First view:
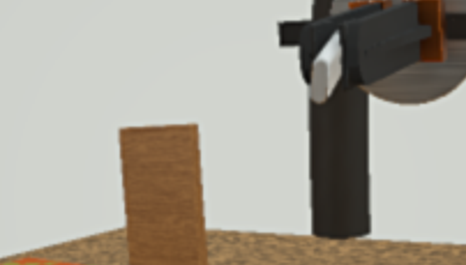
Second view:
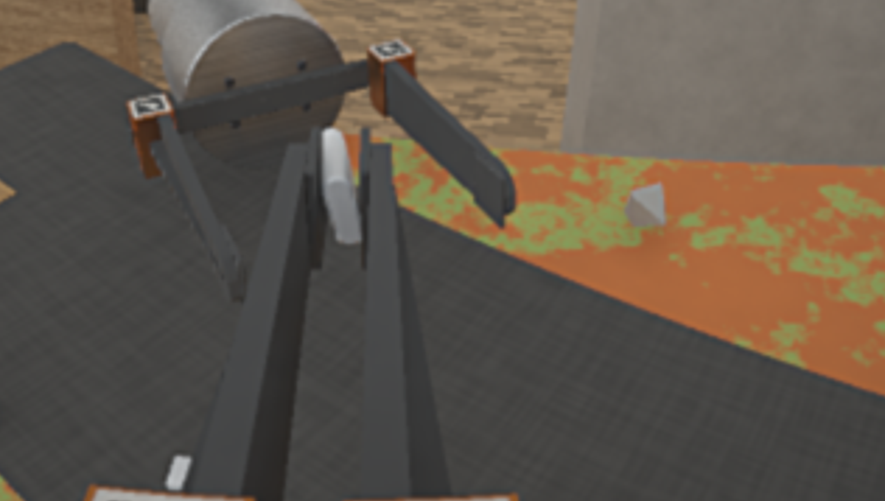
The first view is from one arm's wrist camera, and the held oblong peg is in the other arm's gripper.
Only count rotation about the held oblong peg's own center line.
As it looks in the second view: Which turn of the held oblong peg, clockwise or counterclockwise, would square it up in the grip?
clockwise

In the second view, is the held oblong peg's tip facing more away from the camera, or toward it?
away
